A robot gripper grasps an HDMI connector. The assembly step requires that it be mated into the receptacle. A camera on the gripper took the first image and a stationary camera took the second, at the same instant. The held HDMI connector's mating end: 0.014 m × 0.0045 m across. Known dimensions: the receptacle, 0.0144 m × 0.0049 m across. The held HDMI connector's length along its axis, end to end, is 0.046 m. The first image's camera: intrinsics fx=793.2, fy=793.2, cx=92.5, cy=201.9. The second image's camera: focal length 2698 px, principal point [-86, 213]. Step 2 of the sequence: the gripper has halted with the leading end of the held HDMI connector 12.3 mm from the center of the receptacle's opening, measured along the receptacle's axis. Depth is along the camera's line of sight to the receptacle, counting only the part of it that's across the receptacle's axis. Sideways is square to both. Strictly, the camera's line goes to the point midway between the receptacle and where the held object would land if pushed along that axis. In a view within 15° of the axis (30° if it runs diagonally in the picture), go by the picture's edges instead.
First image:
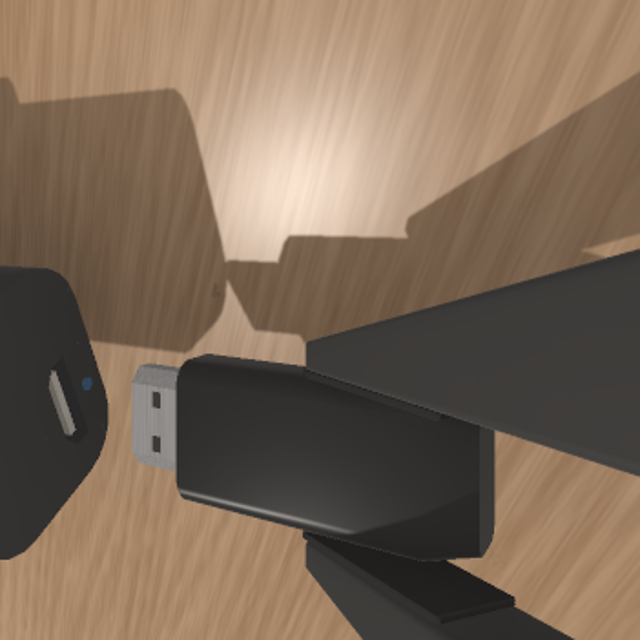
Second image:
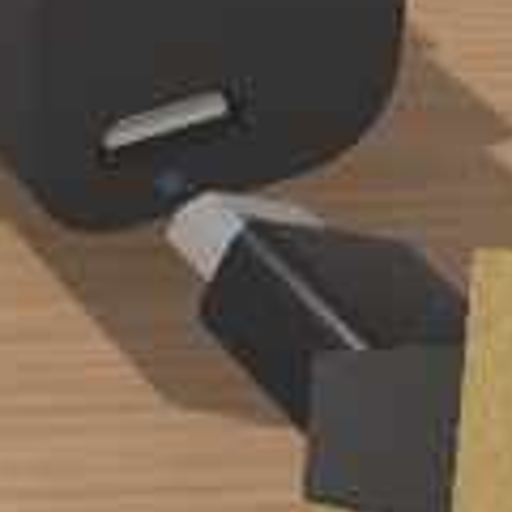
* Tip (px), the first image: [139, 413]
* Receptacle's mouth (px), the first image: [67, 404]
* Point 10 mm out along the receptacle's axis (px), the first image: [120, 414]
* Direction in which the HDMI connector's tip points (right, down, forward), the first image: [-0.80, 0.00, 0.60]
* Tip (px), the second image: [242, 220]
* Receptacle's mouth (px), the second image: [172, 129]
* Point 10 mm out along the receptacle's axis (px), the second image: [233, 190]
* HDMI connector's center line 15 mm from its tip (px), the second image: [344, 323]
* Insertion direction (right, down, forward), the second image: [-0.43, -0.52, 0.74]
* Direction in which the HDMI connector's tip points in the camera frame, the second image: [-0.43, -0.52, 0.74]
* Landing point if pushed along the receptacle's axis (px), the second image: [166, 144]
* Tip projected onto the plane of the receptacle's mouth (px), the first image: [73, 400]
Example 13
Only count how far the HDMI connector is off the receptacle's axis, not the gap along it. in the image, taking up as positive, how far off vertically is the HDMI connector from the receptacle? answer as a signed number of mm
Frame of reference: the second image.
-1 mm
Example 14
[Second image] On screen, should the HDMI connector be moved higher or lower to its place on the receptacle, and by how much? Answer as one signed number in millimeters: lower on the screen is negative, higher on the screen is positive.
+1 mm
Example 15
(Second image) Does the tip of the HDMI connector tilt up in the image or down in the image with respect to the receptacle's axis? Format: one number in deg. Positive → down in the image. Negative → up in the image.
0
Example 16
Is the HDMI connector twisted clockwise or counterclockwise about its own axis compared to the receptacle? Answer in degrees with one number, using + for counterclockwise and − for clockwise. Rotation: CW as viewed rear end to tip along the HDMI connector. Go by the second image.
-26
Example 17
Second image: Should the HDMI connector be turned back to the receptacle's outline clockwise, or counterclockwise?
counterclockwise
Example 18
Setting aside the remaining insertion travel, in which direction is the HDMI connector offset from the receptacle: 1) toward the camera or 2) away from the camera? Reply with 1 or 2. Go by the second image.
2
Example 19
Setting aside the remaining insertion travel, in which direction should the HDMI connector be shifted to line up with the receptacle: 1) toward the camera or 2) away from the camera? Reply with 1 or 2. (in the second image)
1
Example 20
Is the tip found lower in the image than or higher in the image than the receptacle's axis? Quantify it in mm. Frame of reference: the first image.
Higher, 1 mm
